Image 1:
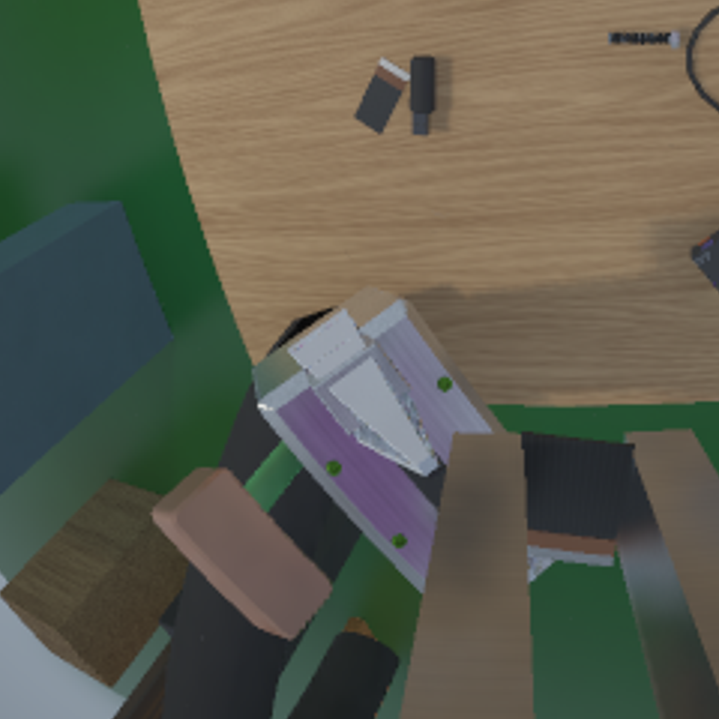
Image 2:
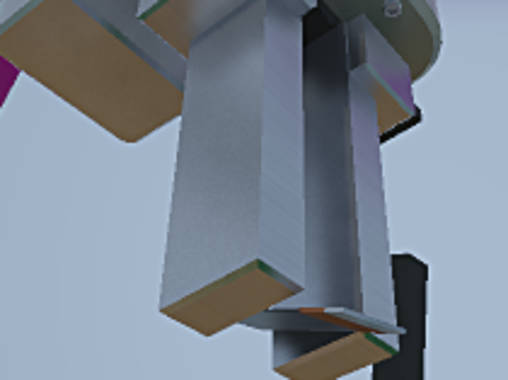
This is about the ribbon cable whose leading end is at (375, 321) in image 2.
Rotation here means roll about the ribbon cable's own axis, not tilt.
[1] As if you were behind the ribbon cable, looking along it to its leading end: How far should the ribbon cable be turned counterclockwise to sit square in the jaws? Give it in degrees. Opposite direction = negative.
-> 11
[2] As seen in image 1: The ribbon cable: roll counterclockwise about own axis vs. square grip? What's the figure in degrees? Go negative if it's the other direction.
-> -11
